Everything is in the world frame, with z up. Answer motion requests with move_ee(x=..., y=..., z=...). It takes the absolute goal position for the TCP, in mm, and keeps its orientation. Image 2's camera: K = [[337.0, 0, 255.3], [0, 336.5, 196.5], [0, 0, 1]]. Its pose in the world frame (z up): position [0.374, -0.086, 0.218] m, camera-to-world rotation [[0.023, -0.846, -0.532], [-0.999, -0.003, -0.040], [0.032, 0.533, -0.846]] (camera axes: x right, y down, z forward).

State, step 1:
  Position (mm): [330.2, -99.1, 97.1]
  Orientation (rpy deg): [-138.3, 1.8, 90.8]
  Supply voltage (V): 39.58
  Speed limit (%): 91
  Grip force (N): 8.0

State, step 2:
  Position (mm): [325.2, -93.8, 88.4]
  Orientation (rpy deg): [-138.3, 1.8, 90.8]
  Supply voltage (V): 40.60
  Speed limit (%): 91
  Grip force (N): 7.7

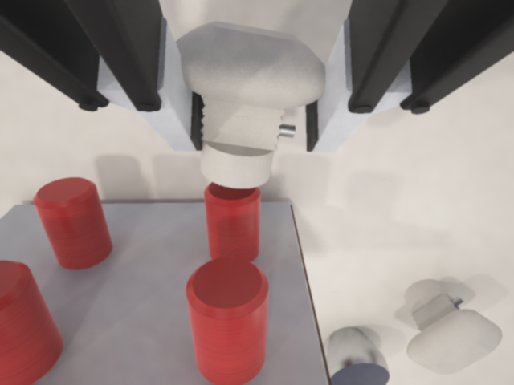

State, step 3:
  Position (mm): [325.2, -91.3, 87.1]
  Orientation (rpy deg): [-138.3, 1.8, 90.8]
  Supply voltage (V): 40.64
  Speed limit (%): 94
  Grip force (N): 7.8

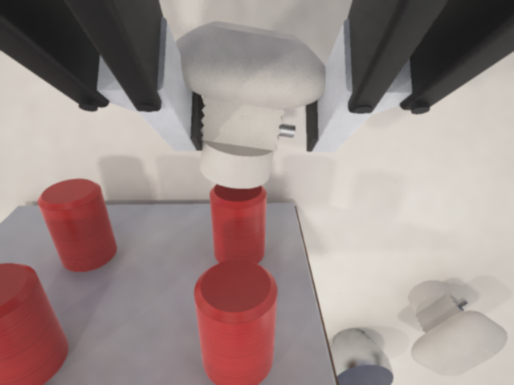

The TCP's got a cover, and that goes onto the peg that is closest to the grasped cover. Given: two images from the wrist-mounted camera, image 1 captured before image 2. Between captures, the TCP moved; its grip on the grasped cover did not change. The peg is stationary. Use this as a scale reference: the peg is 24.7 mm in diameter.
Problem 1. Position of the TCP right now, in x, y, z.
[325.2, -91.3, 87.1]
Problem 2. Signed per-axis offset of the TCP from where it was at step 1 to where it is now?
[-5.0, 7.8, -10.0]
